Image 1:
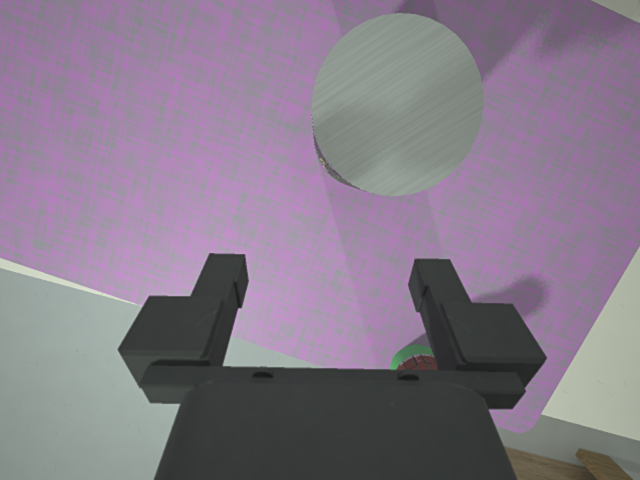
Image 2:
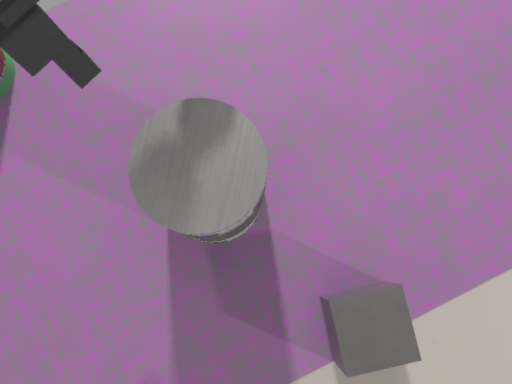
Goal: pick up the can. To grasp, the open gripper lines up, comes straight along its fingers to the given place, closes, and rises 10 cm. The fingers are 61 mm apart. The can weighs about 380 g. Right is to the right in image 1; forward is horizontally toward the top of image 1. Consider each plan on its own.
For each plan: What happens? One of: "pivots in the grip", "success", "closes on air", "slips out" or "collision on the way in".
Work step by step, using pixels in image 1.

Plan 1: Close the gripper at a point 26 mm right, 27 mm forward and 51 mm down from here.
Open fingertips: [317, 189] and [436, 192]
Their height above the table: 90 mm
Way in: clear.
The fingers overlap it by 17 mm from their tips.
They meet a corner or a slope.
That's too steep for friction to hold.
Answer: slips out

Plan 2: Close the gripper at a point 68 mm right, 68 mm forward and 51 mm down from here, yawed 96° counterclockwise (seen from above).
Open fingertips: [466, 37] and [464, 169]
Their height above the table: 90 mm
Way in: clear.
The fingers overlap it by 11 mm from their tips.
They meet a corner or a slope.
That's too steep for friction to hold.
Answer: slips out
